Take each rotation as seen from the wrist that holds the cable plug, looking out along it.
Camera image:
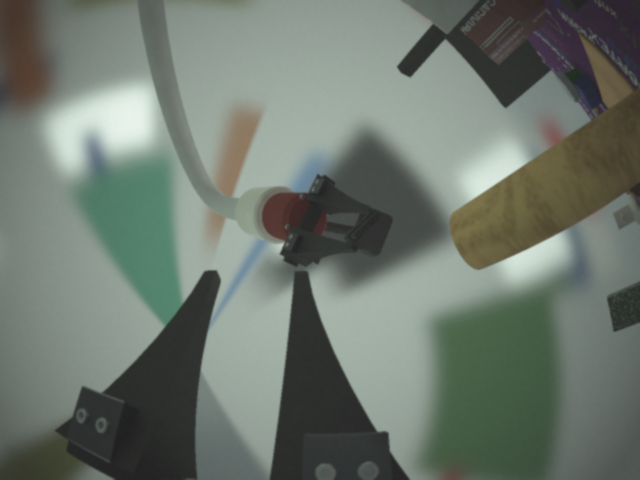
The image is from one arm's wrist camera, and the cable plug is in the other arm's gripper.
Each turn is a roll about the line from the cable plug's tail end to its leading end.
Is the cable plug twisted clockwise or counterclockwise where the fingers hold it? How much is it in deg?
counterclockwise, 22°
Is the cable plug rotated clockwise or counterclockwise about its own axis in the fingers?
counterclockwise
